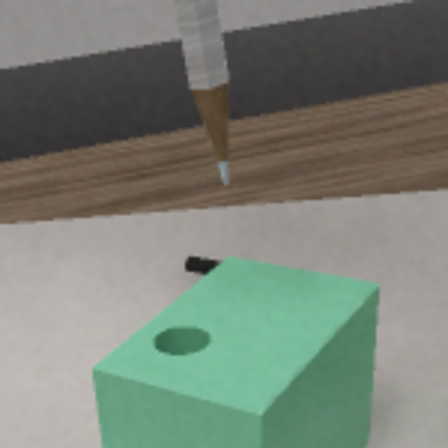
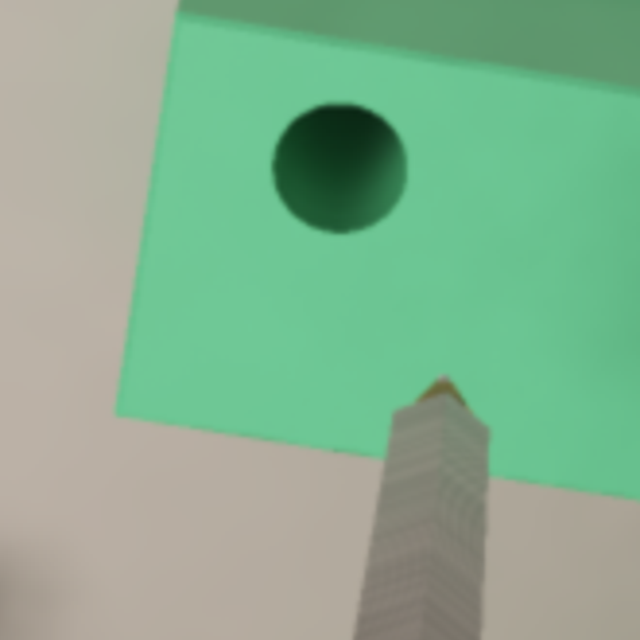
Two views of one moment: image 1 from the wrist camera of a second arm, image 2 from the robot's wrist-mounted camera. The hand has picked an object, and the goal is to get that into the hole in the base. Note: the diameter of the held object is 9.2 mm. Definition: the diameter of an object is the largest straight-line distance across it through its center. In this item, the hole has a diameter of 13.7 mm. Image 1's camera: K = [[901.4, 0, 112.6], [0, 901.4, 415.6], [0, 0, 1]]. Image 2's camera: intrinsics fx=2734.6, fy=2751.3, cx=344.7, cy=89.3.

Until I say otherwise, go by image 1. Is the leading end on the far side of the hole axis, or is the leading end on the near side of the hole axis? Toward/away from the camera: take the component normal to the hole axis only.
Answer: Far side
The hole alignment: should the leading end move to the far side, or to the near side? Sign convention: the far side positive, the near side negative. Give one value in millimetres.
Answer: -5.8
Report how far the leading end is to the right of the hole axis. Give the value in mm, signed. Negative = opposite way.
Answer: 11.9
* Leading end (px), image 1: (226, 184)
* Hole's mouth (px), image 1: (181, 340)
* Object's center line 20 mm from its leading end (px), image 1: (211, 91)
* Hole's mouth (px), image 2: (340, 168)
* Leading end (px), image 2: (444, 379)
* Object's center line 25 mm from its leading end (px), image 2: (435, 457)
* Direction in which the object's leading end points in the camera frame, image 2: [0.06, -0.14, 0.99]
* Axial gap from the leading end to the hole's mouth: 35.1 mm
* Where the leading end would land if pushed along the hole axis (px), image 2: (437, 253)
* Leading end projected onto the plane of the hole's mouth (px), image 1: (231, 325)
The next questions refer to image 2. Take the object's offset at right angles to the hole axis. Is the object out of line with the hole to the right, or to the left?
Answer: right
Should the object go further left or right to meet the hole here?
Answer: left
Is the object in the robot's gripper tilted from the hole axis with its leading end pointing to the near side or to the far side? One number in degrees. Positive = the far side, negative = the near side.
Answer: 6.8
